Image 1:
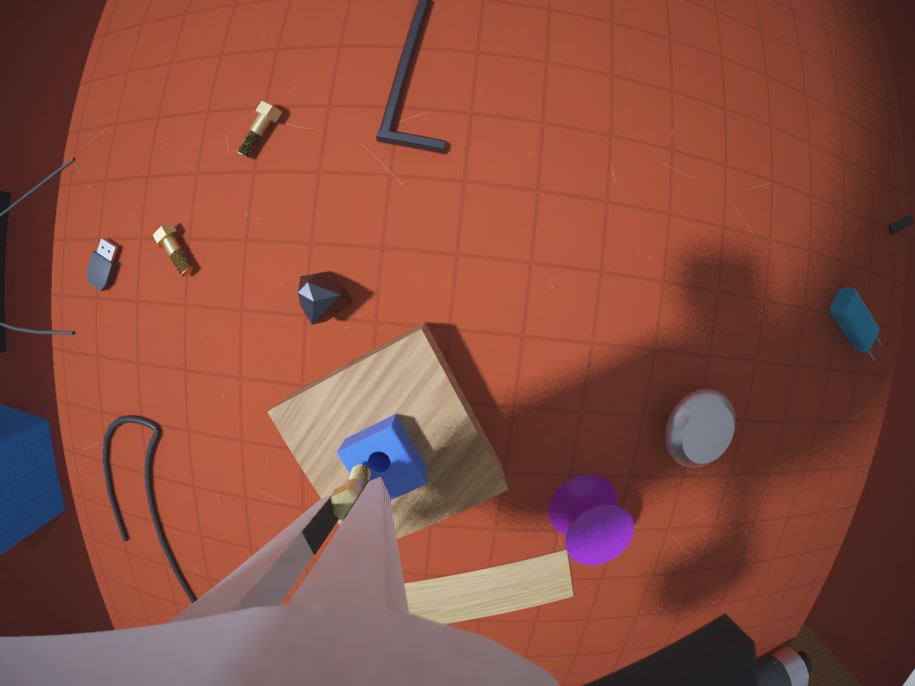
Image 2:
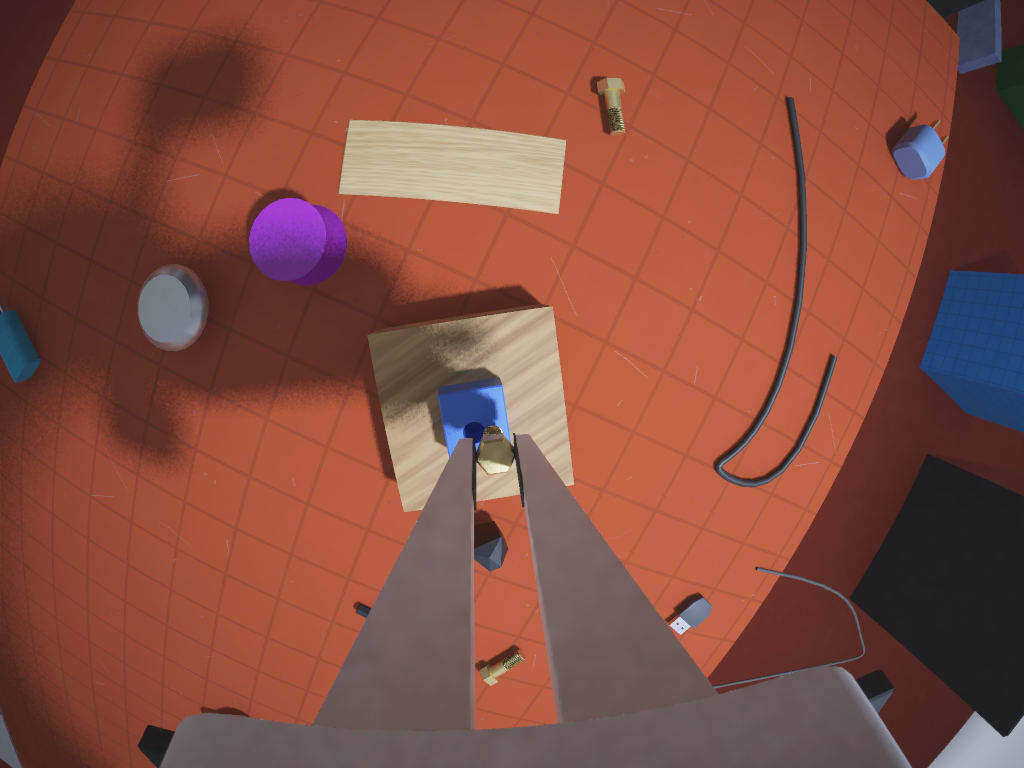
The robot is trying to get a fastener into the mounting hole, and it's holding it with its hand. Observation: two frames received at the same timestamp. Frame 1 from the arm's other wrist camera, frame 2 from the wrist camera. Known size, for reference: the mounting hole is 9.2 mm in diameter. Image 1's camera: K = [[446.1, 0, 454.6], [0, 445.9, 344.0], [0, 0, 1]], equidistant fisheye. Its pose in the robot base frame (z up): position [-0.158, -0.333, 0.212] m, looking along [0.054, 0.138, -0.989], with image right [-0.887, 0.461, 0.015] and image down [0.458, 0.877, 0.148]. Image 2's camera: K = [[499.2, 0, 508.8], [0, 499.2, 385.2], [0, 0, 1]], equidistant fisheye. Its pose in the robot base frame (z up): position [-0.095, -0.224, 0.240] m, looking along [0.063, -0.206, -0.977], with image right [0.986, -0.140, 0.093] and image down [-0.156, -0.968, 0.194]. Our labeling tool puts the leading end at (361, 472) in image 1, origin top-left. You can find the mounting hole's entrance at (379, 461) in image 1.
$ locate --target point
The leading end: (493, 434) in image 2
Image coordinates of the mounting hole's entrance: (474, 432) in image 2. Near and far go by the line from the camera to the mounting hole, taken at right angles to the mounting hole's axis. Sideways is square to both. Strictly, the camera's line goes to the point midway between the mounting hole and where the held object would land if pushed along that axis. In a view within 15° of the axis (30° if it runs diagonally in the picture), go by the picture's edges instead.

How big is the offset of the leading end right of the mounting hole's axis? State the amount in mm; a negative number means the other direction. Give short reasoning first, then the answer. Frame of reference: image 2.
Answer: Leading end at (493, 434), mounting hole at (474, 432)
Gap along the axis ≈ 4.7 mm
Pushed straight in, it lands at (492, 431)
Its miss has a component of 18.0 px right
Scale that way ≈ 2.48 px/mm
Offset = 18.0 / 2.48 = 7.3 mm
Answer: 7.3
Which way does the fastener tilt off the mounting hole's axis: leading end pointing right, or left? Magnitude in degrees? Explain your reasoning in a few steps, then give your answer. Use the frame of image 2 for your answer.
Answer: Leading end at (493, 434)
20 mm back along its center line: (494, 449)
If it were straight, that would be at (496, 450)
The difference has a component of 1.5 px left
At about 2.81 px/mm, that's 1.5 / 2.81 = 0.5 mm
Its back end leans asin(0.5 / 20) = 1° that way, so its leading end points right
Answer: right, 1°
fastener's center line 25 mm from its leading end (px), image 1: (351, 502)
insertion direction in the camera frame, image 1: [-0.02, -0.15, 0.99]
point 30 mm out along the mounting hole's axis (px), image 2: (476, 457)
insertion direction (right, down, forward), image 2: [-0.09, -0.19, 0.98]
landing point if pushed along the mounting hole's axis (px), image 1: (363, 467)
